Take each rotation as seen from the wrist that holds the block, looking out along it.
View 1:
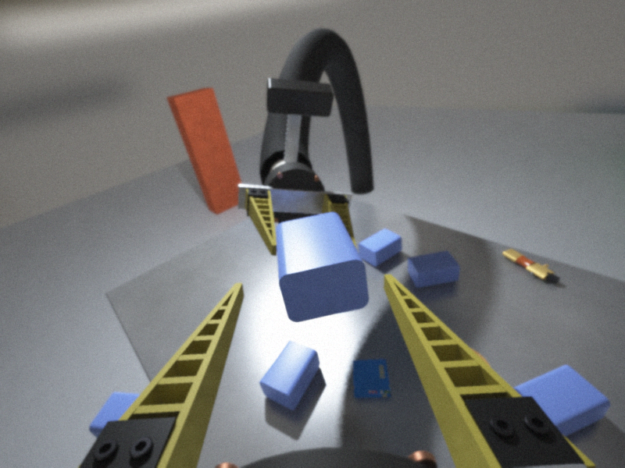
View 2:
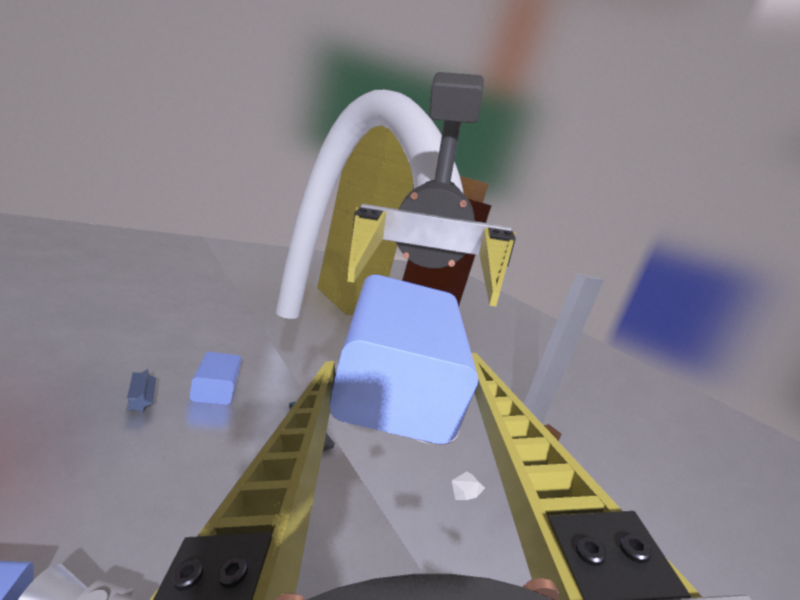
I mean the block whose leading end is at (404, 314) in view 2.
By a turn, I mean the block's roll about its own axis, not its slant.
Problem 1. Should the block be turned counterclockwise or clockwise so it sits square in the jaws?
counterclockwise
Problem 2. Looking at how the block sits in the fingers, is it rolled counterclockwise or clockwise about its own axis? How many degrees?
clockwise, 18 degrees
